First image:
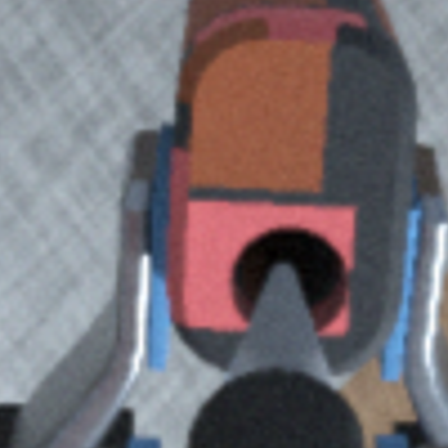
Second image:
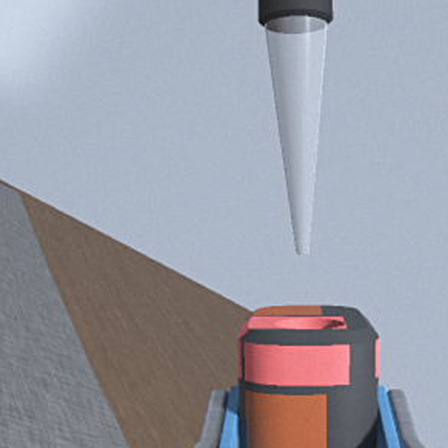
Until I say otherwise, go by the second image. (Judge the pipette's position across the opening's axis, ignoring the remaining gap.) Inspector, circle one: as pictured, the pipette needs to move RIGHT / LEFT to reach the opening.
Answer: Right
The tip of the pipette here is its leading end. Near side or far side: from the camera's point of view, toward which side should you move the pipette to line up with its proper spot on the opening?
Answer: Near side
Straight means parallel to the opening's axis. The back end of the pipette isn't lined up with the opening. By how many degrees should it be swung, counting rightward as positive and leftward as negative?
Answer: +2°
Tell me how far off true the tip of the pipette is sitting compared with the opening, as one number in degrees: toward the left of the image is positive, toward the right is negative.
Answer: -2°
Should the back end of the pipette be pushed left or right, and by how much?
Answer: Right, 2°
